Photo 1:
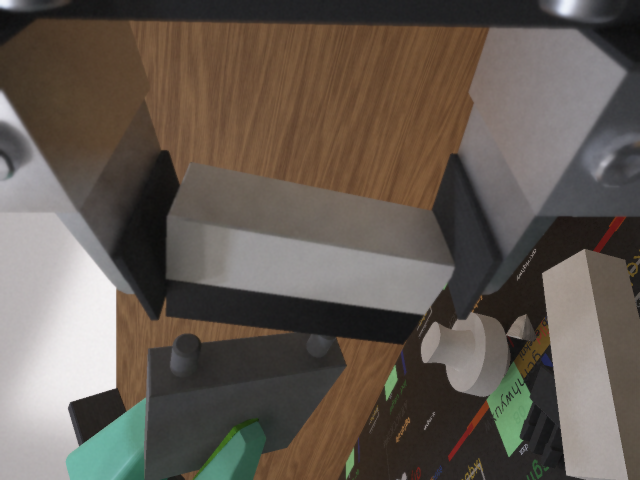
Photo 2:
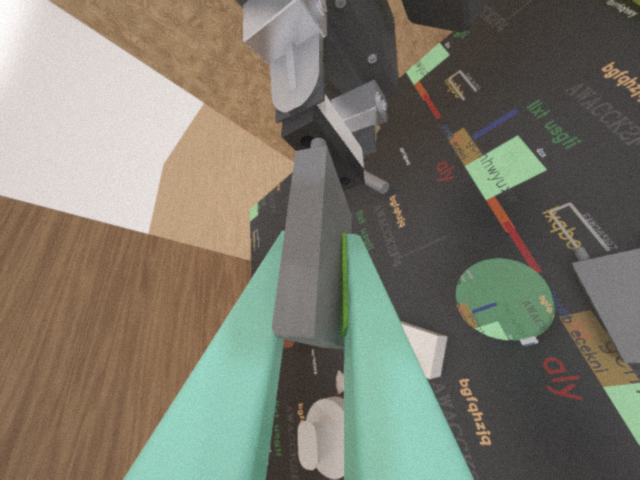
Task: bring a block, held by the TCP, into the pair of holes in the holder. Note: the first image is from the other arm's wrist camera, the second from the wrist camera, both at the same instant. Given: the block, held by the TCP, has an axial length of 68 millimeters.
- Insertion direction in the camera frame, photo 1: [0.26, -0.74, -0.63]
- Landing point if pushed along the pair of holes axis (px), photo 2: (329, 155)
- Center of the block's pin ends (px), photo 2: (329, 170)

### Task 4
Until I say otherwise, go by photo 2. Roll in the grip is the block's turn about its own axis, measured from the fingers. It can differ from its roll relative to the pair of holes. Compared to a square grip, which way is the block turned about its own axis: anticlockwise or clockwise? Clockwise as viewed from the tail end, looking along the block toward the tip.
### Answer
Anticlockwise
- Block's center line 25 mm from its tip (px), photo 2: (326, 221)
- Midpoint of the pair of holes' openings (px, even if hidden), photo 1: (292, 301)

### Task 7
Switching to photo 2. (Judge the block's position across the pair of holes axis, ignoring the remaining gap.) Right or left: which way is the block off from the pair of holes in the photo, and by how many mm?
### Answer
Right, 1 mm

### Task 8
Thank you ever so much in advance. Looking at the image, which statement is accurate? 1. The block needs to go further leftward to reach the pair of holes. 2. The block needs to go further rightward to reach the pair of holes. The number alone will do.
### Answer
1
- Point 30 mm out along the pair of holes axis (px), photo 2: (328, 221)
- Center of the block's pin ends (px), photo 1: (263, 335)
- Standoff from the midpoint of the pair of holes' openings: 0.8 cm
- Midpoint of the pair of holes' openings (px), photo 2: (328, 163)

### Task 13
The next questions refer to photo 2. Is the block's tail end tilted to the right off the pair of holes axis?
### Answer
No

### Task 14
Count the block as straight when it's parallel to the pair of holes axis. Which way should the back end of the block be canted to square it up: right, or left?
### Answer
It should be canted right.
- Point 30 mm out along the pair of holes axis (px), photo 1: (267, 374)
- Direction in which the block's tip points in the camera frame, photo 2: [0.06, -0.90, 0.43]

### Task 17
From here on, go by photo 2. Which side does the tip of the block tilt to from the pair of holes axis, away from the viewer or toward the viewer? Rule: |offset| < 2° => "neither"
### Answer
neither

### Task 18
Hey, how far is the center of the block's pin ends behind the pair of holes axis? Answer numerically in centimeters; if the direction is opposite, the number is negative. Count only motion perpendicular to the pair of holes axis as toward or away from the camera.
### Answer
-0.5
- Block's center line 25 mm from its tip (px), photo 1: (242, 387)

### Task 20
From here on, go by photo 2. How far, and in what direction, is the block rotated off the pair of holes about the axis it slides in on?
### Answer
16 degrees clockwise
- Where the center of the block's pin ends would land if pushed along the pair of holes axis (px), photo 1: (270, 311)
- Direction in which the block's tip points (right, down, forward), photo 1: [0.31, -0.70, -0.64]

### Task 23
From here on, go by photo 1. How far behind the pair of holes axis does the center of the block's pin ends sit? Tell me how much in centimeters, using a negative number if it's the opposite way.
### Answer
-0.4

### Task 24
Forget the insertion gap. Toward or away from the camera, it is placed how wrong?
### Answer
Too much toward the camera
